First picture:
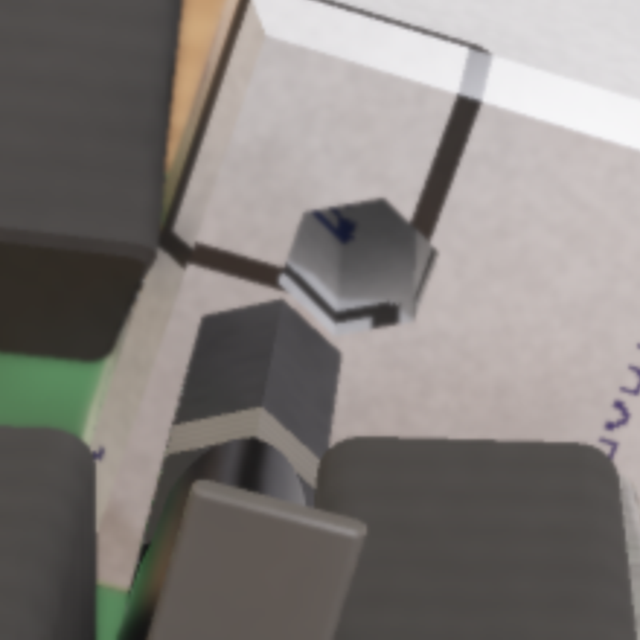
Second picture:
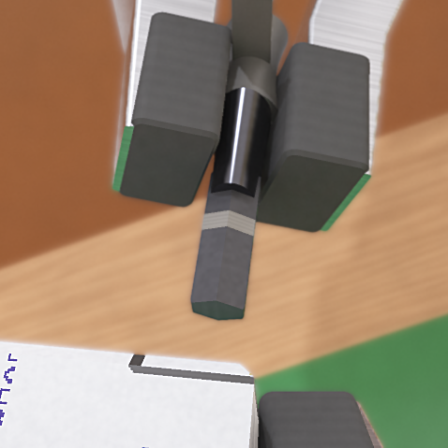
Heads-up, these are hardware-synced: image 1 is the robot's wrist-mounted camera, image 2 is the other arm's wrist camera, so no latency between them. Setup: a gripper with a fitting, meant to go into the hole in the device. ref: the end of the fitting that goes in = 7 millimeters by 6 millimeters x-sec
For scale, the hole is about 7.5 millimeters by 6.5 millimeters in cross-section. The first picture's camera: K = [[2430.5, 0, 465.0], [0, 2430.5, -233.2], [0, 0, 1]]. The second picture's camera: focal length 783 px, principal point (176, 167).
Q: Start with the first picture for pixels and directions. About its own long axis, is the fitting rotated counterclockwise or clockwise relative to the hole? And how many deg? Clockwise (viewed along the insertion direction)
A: 3° counterclockwise
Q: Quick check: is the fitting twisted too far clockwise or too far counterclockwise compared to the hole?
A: counterclockwise
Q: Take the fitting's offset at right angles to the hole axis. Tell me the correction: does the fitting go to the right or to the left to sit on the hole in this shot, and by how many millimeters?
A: To the right, 3.7 millimeters
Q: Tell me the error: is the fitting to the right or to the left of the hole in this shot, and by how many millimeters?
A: To the left, 3.7 millimeters
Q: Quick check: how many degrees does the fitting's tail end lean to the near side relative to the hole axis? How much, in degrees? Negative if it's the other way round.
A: 1
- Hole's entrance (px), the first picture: (358, 267)
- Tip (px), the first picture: (262, 366)
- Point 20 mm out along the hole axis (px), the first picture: (339, 531)
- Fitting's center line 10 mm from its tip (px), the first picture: (235, 501)
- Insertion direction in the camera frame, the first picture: [-0.01, -0.30, 0.95]
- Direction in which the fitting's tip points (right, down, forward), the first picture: [0.02, -0.28, 0.96]
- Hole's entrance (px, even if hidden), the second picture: (173, 384)
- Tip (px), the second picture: (217, 311)
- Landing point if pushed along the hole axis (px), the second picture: (208, 390)
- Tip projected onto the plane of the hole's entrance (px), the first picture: (277, 262)
